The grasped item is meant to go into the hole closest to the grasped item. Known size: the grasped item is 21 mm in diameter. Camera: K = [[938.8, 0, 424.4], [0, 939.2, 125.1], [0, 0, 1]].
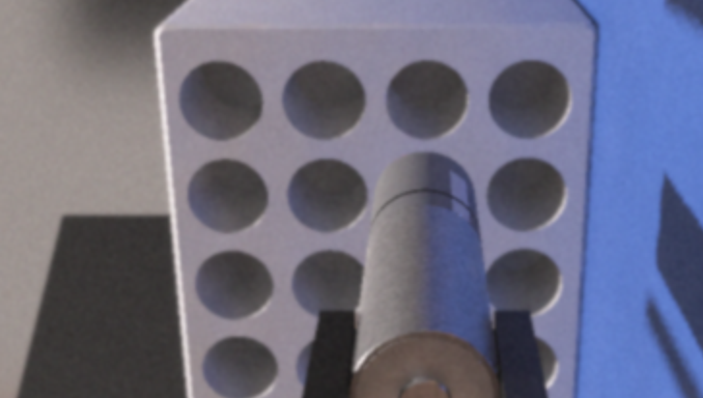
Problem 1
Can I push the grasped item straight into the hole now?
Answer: No. Shift the grasped item 2 mm right and 1 mm away from the camera. Then guide it straight in.
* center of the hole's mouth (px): (427, 100)
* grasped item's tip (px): (424, 198)
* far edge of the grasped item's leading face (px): (427, 243)
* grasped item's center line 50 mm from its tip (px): (424, 322)
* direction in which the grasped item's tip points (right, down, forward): [0.00, -0.32, 0.95]
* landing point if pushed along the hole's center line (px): (421, 95)
